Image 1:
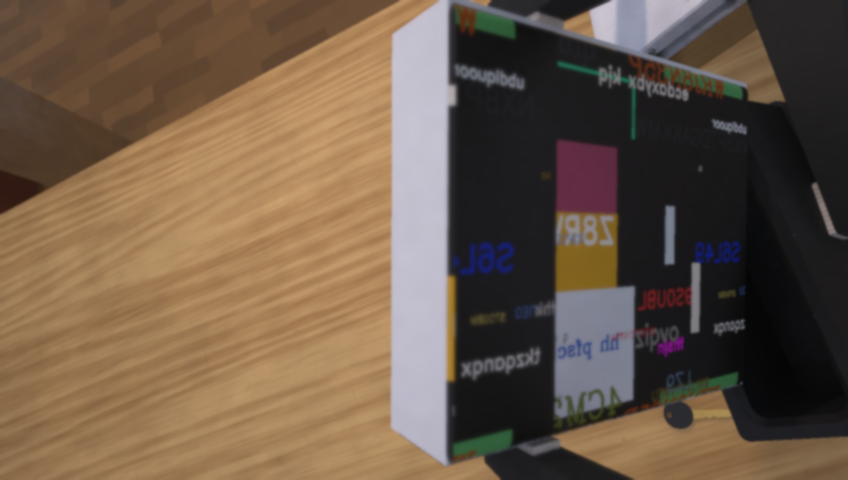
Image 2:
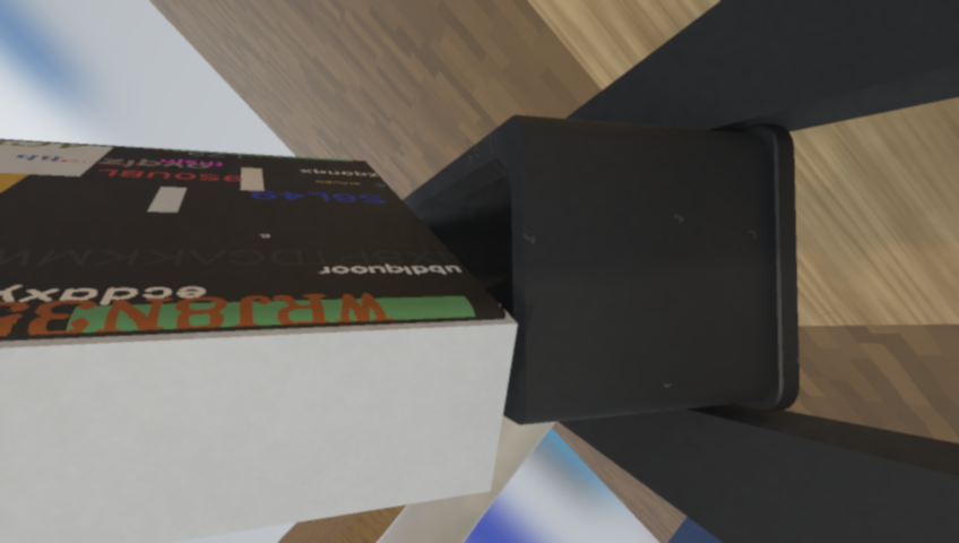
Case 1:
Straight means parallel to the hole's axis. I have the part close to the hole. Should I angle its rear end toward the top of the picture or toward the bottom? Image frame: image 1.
Bottom
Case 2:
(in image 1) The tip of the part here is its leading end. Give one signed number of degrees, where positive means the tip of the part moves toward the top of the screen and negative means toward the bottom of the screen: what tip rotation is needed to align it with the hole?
3
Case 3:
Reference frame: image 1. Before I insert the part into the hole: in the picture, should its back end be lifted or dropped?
Dropped
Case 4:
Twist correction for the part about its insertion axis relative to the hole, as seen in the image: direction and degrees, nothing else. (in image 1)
counterclockwise 22°
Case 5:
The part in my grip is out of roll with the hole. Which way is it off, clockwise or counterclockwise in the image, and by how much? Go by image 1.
Clockwise, by 22°.
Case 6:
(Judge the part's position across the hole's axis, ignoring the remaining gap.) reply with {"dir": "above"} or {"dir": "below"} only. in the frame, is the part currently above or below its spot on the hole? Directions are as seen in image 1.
{"dir": "above"}
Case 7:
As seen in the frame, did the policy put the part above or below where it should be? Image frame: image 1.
Above
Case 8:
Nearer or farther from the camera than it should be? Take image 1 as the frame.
farther
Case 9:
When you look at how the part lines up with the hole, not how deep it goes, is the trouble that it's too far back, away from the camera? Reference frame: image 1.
Yes
